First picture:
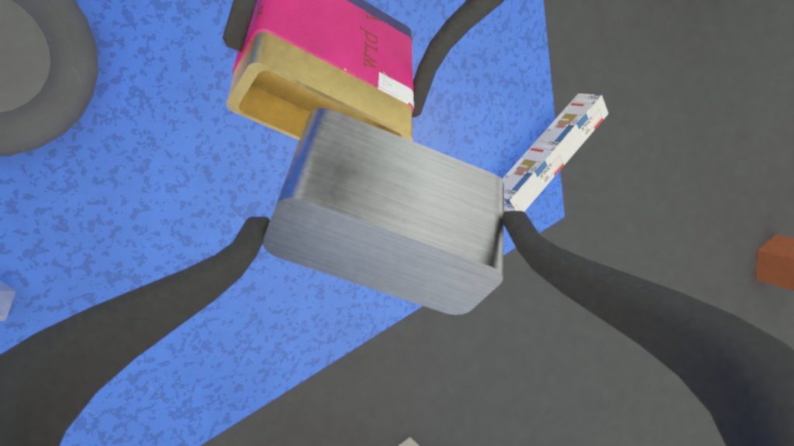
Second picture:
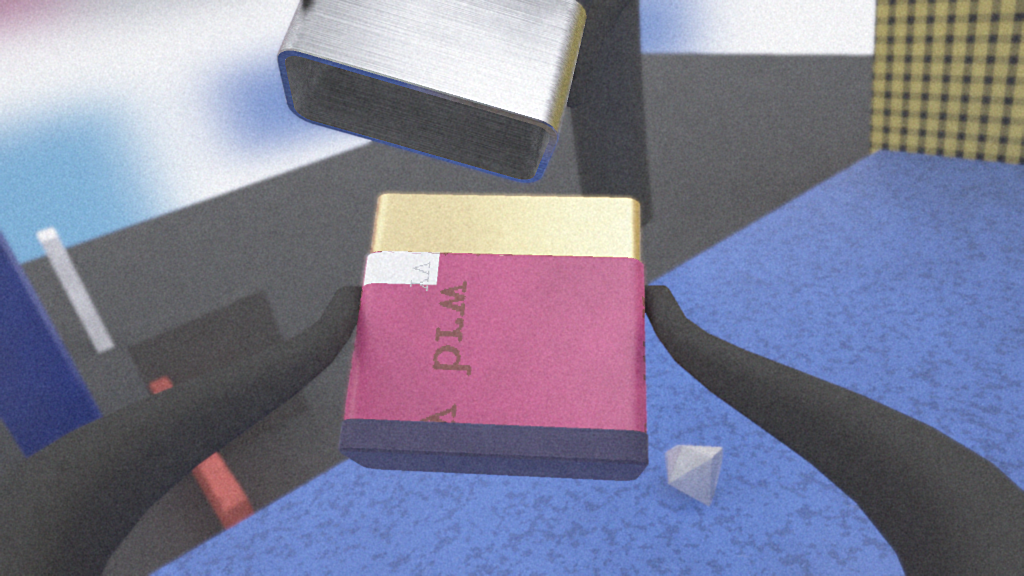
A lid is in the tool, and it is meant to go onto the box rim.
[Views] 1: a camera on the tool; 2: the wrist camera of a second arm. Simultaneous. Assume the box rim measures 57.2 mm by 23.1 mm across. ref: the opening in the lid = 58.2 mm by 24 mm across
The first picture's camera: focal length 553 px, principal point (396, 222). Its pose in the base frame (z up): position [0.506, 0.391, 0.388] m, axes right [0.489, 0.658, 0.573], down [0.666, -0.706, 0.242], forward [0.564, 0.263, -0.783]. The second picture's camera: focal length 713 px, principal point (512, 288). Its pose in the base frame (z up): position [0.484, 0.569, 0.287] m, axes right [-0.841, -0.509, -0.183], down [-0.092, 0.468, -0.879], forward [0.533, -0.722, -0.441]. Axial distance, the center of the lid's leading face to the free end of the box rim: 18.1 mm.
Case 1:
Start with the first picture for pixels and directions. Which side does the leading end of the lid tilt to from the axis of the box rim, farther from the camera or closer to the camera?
farther

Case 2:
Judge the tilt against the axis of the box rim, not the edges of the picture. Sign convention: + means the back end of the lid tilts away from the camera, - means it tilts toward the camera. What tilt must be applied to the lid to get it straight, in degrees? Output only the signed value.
+5

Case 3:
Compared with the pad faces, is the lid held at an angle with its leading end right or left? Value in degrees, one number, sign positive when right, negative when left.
9

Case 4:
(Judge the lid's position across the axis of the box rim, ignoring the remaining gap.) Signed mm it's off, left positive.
-24.1 mm

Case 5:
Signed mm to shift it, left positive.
24.1 mm

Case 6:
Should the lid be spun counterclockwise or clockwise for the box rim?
Clockwise

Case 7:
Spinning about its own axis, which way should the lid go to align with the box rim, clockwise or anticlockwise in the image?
It should go clockwise.

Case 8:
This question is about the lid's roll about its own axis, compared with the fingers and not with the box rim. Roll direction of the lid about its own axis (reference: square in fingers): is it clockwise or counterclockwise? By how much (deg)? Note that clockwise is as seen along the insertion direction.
clockwise, 22 degrees
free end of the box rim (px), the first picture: (323, 123)
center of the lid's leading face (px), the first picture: (398, 172)
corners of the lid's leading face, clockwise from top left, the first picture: (313, 101), (511, 180), (467, 230), (290, 164)
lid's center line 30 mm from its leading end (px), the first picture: (383, 251)
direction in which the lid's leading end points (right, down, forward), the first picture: [0.13, -0.77, 0.63]
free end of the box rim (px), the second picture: (509, 221)
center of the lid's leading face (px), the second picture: (417, 122)
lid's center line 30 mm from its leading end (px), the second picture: (450, 19)
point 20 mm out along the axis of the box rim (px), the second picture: (514, 146)
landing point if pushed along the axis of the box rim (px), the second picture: (408, 193)
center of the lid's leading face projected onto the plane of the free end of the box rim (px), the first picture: (398, 128)

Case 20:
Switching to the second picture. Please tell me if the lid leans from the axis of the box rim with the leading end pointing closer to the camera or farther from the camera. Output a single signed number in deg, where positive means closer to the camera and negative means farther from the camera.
-2
